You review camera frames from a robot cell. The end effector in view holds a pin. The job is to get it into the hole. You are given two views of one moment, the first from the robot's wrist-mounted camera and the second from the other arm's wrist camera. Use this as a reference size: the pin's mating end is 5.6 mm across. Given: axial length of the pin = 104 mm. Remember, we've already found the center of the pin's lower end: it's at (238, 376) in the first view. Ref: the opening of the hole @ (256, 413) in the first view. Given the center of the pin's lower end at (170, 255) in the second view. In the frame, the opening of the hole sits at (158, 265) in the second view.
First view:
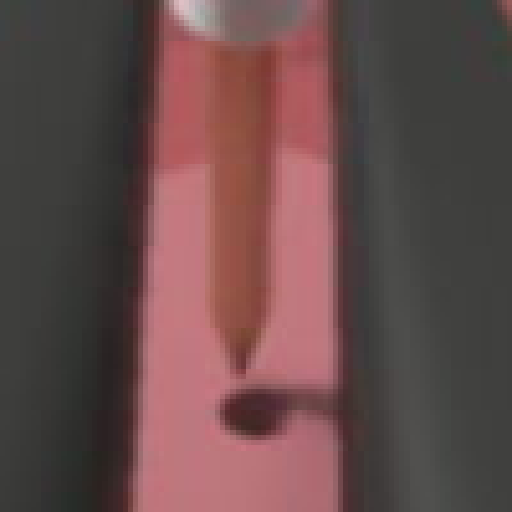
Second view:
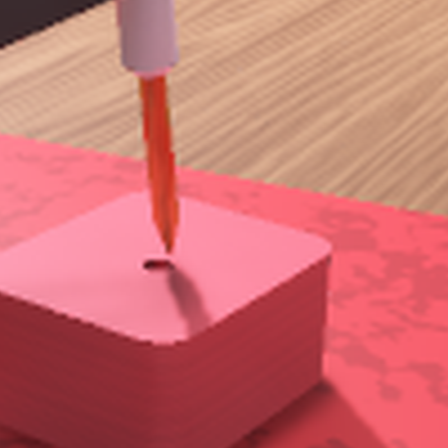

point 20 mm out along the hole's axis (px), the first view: (260, 223)
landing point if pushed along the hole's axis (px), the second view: (170, 260)
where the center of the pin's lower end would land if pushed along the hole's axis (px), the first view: (238, 386)
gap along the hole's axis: 1 mm
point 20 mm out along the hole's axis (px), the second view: (159, 173)
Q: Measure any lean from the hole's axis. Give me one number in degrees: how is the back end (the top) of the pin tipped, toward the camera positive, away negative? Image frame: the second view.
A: +2.7°
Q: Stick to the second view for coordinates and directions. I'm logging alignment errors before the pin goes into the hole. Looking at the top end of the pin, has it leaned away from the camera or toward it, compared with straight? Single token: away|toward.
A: toward
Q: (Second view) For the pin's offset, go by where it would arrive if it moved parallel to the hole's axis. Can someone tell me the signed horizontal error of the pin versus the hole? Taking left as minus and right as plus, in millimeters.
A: +2 mm
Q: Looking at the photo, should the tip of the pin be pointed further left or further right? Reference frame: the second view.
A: It should be pointed further left.
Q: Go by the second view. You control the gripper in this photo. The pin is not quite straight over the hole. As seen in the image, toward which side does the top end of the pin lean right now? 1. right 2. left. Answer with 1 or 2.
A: 2
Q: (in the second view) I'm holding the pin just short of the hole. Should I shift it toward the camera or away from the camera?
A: I should shift it toward the camera.
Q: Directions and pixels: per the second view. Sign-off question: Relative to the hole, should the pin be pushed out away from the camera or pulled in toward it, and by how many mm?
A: In toward the camera, 3 mm
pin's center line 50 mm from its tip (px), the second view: (146, 18)
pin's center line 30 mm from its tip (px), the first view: (243, 113)
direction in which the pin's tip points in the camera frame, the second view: [0.07, 0.83, 0.56]
